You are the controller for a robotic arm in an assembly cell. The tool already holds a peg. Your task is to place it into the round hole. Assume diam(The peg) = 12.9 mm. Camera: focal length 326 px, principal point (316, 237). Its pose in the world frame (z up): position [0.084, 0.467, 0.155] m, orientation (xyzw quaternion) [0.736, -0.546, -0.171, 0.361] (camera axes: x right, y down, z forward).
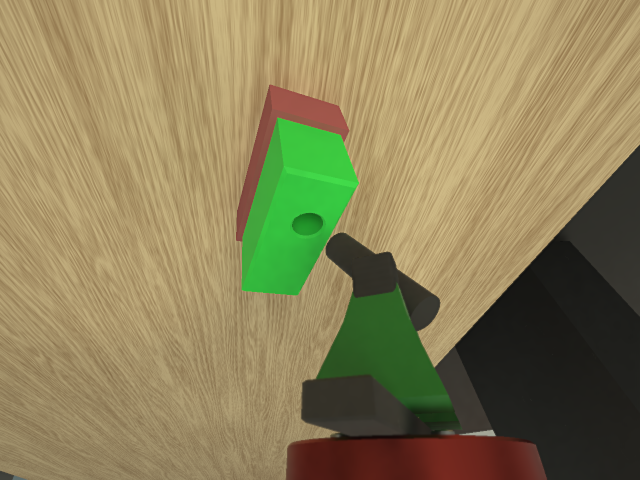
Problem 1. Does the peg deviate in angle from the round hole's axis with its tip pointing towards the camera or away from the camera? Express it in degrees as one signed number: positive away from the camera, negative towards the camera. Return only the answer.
14

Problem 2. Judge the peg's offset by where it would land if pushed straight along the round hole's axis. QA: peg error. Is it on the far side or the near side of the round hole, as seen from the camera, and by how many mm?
Near side, 3 mm

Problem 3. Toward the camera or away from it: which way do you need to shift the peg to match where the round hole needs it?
Away

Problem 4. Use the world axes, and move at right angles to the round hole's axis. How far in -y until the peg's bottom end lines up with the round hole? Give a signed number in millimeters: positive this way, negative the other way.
-8

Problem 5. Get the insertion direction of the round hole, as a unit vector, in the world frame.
[0.00, 0.00, -1.00]

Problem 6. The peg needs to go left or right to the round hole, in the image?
Left

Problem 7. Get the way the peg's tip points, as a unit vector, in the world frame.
[-0.39, 0.25, -0.88]
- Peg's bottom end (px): (338, 246)
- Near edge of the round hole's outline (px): (305, 215)
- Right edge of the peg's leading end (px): (350, 240)
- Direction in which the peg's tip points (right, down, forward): [-0.50, -0.40, 0.77]
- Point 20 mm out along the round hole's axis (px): (313, 258)
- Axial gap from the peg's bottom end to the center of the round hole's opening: 19 mm
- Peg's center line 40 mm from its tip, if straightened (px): (360, 333)
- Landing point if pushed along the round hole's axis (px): (330, 216)
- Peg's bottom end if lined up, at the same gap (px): (313, 256)
